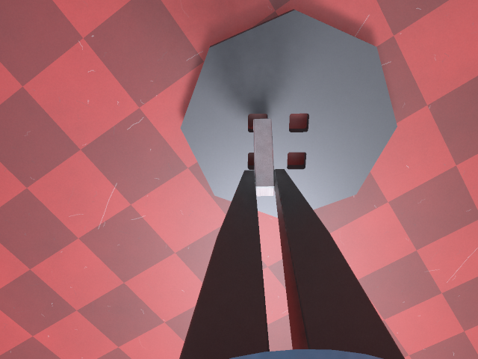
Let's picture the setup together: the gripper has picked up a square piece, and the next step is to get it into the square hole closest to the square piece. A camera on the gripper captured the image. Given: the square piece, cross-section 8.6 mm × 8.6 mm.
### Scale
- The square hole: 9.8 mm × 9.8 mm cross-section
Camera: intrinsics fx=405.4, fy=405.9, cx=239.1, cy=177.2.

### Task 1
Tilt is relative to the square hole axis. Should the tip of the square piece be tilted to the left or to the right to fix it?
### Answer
The tip should be tilted to the left.

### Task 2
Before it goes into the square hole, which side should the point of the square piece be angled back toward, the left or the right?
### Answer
It should be angled back toward the left.

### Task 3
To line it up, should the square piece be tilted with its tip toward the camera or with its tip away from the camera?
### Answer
Tilt it 34° with its tip away from the camera.

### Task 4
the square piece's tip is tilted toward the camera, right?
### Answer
yes

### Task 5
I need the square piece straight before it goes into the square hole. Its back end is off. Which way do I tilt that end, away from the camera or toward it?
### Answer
Toward the camera.

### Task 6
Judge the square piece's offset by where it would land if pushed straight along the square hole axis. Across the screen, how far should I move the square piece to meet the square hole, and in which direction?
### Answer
2.2 mm to the left

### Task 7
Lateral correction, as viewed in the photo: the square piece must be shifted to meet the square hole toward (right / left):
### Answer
Left

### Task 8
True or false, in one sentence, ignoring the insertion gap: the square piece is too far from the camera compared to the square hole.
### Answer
False, it is not too far from the camera.

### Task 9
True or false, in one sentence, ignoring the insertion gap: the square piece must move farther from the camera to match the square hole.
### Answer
True, it must move farther from the camera.
